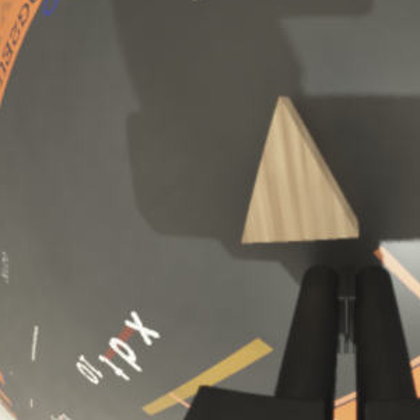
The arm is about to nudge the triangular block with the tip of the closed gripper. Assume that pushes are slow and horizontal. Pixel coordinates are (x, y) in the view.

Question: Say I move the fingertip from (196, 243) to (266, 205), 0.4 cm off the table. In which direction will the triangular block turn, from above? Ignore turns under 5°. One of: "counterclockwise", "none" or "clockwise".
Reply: counterclockwise
